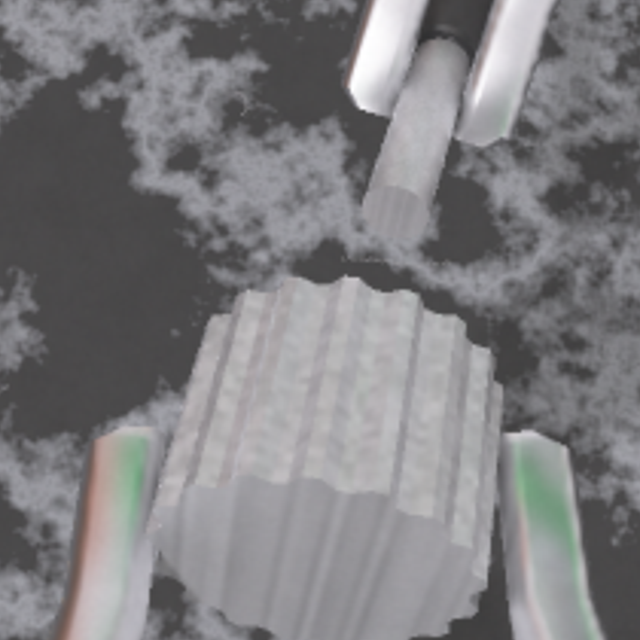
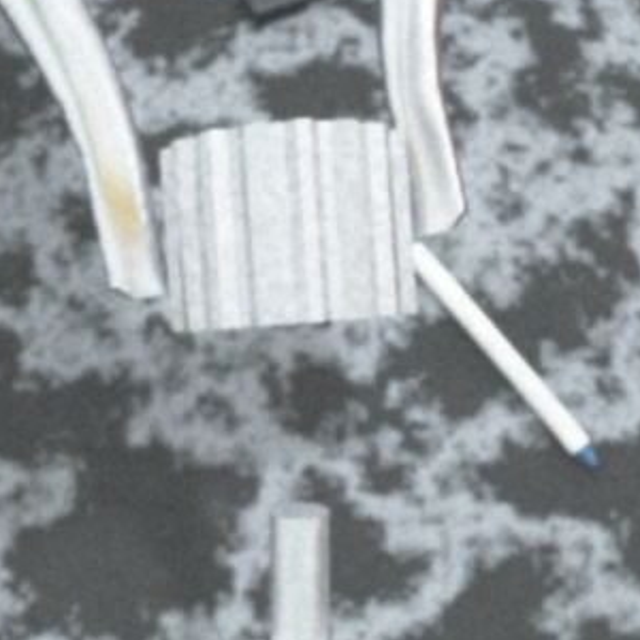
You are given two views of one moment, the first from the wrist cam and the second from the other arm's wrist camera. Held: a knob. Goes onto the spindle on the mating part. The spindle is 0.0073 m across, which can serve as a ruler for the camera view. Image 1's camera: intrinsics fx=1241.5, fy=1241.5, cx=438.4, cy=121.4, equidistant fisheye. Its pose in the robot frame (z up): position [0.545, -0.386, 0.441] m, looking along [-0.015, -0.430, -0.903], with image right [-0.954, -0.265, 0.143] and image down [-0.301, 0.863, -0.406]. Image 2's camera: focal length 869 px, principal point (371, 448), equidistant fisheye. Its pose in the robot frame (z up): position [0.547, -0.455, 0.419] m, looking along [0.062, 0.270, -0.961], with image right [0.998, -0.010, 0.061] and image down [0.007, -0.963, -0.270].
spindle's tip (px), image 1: (394, 212)
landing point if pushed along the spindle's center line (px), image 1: (395, 229)
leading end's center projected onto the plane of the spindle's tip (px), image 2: (294, 505)
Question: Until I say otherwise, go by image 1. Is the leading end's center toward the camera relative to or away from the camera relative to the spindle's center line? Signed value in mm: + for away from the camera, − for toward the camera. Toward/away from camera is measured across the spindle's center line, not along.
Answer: 2.4
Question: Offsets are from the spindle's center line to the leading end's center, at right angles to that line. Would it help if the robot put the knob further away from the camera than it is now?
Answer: No
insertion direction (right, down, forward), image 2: [-0.02, 0.98, 0.22]
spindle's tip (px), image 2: (299, 511)
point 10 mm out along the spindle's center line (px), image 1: (375, 273)
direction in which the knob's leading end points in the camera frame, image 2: [0.07, 0.98, 0.17]
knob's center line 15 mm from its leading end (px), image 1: (325, 511)
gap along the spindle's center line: 23.0 mm
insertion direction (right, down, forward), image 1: [0.17, -0.57, 0.81]
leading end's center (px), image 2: (295, 320)
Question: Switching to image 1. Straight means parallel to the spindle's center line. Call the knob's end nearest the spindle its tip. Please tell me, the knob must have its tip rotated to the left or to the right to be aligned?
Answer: To the right.
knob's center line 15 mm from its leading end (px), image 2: (286, 196)
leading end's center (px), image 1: (349, 381)
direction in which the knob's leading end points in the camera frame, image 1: [0.10, -0.63, 0.77]
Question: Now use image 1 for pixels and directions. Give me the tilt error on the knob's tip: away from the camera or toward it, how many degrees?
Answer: Toward the camera, 3°
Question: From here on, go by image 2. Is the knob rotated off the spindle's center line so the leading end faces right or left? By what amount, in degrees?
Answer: 5° right
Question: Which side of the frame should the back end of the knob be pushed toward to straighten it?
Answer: Right
